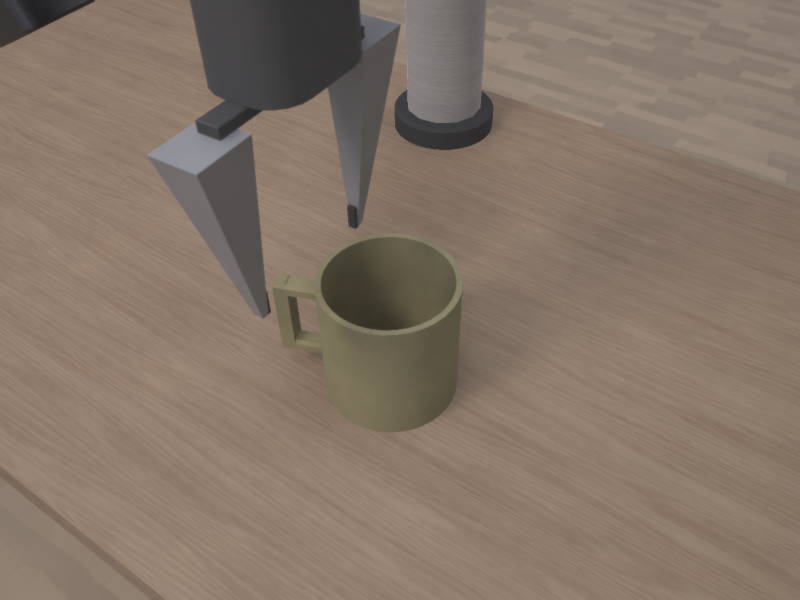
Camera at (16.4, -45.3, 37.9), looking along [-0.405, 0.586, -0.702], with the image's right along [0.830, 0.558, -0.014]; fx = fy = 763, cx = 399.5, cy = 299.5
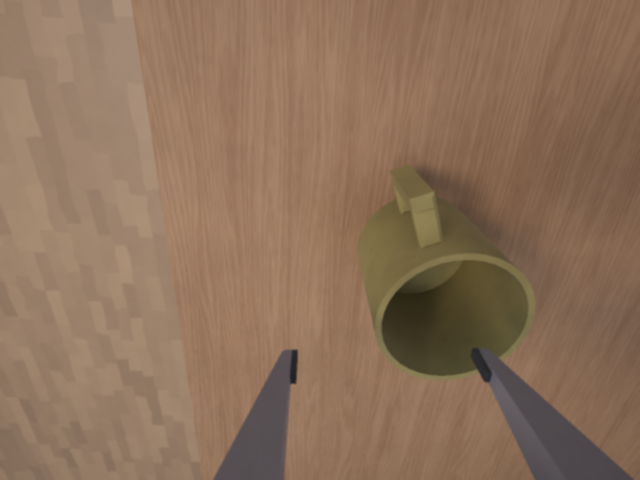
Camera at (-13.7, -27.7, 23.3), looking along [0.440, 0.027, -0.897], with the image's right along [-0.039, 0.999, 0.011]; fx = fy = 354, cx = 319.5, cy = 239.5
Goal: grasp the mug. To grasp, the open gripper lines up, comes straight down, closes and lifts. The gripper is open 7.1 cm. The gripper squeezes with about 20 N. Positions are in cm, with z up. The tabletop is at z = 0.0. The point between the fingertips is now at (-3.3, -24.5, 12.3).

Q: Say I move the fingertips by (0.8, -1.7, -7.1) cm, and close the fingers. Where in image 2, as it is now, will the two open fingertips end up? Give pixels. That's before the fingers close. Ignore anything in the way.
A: (274, 276) and (393, 276)

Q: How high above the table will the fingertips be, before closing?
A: 5.3 cm

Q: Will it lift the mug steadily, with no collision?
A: Yes

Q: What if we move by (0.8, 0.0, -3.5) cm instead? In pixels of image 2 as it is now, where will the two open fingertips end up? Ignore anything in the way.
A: (300, 313) and (439, 312)

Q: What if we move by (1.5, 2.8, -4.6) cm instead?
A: (353, 313) and (482, 312)

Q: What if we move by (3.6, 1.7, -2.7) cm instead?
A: (331, 367) and (466, 365)

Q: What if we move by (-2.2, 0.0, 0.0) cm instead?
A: (298, 309) and (483, 307)

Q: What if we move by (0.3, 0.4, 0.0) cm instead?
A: (306, 358) and (477, 356)

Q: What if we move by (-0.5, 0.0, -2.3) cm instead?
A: (300, 308) and (453, 307)
